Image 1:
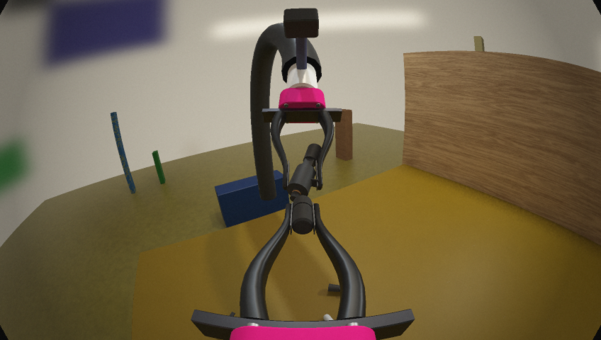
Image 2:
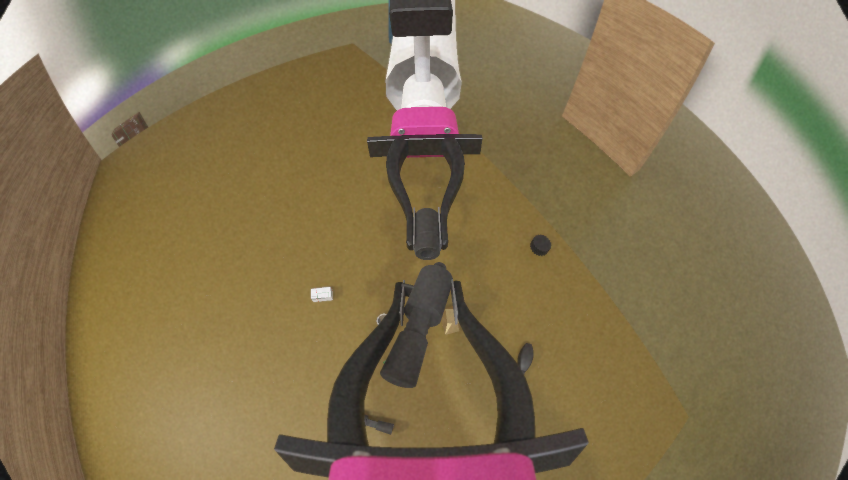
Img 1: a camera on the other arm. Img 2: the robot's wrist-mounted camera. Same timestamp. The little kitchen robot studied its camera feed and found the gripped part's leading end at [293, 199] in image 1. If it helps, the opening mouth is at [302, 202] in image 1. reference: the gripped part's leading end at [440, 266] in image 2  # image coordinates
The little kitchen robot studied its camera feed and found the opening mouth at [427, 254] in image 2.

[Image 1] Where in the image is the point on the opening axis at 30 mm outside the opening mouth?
[302, 184]

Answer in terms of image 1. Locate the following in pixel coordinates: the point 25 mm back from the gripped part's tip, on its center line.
[303, 177]

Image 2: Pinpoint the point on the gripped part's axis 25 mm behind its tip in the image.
[427, 301]

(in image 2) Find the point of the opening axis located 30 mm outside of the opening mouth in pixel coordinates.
[428, 305]

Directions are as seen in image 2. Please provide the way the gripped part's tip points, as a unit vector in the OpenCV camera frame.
[0.28, -0.60, 0.75]

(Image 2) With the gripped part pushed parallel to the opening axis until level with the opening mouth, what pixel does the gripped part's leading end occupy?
[439, 255]

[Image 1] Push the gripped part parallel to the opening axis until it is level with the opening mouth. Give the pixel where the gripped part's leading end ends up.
[293, 204]

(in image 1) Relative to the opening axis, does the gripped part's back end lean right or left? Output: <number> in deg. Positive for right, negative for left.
16

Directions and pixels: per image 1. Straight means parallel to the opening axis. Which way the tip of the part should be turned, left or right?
It should be turned to the right.

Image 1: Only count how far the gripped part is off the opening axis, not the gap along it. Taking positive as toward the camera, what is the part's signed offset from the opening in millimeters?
-1.6 mm

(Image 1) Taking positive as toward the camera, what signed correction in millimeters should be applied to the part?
+1.6 mm

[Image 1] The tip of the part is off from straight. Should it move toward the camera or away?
toward

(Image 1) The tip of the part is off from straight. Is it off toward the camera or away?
away

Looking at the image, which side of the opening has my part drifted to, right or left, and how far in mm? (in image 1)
Left, 6.5 mm

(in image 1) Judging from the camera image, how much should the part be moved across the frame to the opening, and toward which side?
6.5 mm toward the right
